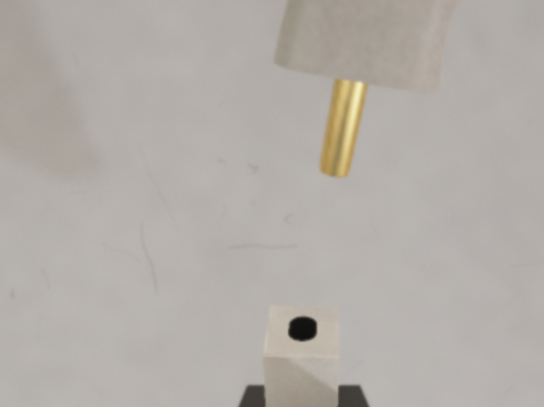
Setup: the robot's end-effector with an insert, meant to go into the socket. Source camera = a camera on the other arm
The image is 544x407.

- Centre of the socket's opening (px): (302, 328)
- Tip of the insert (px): (333, 168)
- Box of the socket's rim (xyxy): [287, 316, 317, 341]
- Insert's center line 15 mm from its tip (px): (363, 18)
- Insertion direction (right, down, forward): [0.02, 0.81, 0.58]
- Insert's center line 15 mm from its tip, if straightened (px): (337, 16)
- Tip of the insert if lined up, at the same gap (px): (300, 154)
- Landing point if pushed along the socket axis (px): (329, 348)
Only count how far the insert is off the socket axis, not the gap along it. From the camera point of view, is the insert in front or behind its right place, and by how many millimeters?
In front, 4.9 mm
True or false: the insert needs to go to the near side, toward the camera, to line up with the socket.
False
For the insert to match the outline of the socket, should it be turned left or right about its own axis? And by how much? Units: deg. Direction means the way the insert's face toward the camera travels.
0 deg
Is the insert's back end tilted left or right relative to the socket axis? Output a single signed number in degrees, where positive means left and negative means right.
-10
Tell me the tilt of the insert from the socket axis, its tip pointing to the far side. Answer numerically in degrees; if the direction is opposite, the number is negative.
1
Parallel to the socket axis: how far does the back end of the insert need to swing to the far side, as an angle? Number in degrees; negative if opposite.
1
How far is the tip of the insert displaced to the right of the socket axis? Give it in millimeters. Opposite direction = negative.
3.9
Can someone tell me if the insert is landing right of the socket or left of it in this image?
It's landing right of it.
